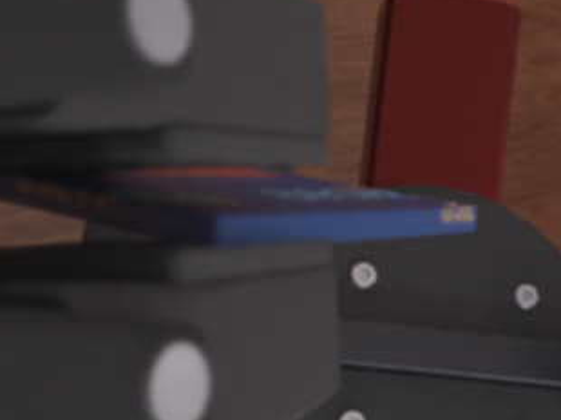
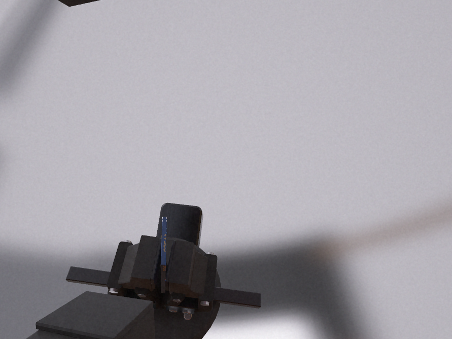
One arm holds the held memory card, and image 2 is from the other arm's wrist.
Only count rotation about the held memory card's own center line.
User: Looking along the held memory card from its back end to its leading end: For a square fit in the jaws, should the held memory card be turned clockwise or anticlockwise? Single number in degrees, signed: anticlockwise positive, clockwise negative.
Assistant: 10
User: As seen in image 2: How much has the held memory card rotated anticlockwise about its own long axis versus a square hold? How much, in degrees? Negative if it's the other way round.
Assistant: 10
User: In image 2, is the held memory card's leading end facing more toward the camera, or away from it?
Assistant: Toward
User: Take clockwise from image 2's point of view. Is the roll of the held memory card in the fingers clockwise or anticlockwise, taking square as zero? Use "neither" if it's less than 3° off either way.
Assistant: Anticlockwise
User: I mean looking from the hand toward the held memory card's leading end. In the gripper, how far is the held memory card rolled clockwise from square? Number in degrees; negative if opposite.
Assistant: 10
